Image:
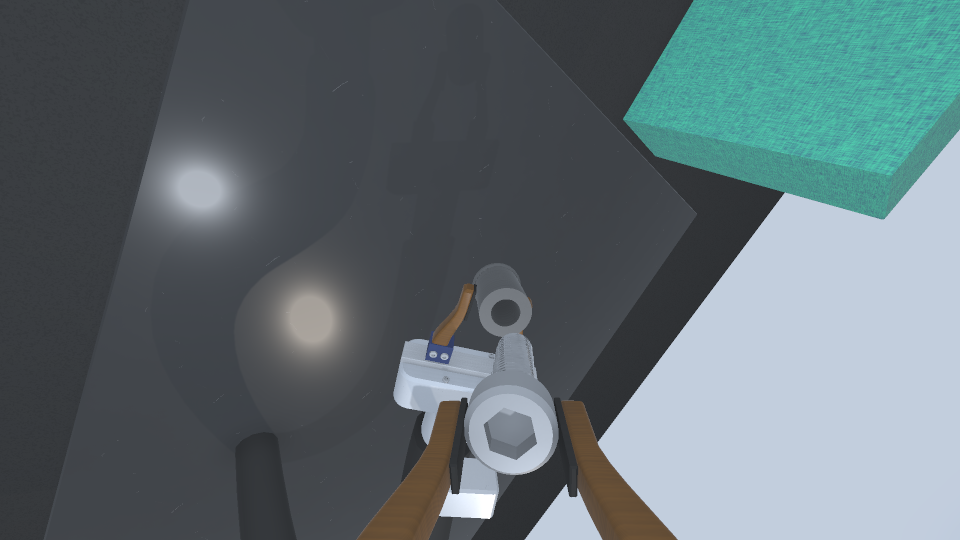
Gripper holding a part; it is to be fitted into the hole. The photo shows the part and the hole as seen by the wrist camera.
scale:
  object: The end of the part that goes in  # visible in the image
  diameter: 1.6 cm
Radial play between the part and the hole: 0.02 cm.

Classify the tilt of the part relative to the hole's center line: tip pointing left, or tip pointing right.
Right
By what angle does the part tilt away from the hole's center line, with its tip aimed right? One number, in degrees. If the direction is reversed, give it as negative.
+6.6
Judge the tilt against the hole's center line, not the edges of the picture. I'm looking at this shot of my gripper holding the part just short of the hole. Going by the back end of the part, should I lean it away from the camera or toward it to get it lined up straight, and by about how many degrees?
Away from the camera, 14.2°
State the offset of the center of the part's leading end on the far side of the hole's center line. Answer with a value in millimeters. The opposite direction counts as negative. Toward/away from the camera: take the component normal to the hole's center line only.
+0.2
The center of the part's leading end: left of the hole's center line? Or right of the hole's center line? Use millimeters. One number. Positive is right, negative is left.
-1.6
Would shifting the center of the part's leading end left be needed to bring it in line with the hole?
No
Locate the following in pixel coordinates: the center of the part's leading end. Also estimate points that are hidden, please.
(514, 349)
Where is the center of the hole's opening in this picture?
(505, 313)
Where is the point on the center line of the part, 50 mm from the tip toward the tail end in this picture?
(511, 402)
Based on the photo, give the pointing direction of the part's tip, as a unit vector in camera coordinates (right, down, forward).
[0.13, -0.10, 0.99]
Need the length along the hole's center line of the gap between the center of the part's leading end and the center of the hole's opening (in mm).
37.7 mm
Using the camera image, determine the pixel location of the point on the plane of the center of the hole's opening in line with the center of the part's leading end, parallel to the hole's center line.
(503, 314)
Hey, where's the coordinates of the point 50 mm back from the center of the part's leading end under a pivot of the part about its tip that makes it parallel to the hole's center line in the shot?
(541, 431)
